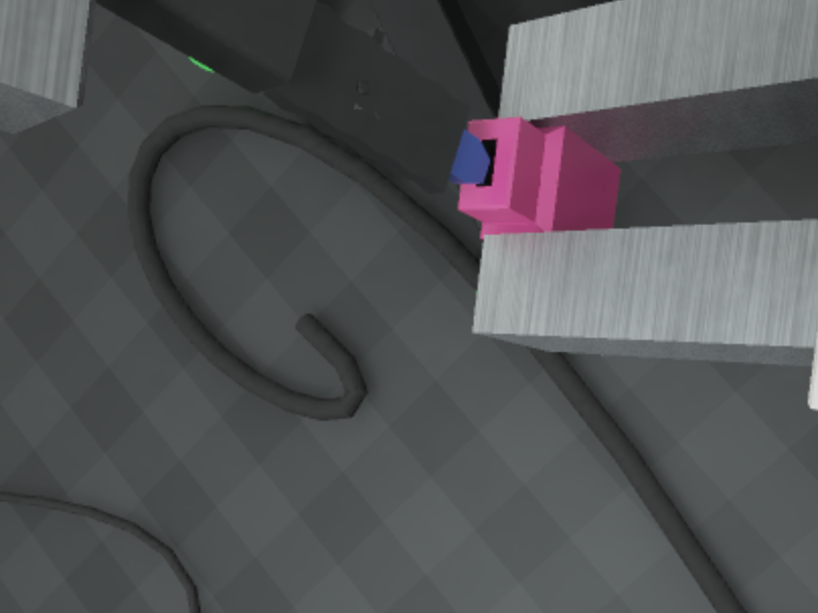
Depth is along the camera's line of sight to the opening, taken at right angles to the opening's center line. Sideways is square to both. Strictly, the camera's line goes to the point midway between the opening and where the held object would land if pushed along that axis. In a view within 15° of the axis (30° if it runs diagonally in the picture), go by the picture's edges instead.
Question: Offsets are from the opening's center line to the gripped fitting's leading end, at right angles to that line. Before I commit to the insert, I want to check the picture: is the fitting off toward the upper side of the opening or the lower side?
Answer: It's off toward the lower side in the picture.
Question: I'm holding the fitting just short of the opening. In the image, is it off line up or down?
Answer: down
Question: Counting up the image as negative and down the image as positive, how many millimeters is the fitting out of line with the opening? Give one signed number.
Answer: +1.0 mm
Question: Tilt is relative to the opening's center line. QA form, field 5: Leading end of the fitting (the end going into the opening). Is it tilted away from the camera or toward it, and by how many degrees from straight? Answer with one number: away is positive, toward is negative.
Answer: -19°
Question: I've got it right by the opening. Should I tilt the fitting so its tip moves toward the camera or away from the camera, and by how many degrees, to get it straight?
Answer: Tip away from the camera, 19°
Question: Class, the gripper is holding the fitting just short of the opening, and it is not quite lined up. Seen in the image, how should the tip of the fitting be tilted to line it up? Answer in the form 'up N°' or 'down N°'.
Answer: up 2°
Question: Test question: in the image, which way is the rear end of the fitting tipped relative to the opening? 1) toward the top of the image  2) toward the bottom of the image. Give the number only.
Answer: 1
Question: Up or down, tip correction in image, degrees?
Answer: Up 2°
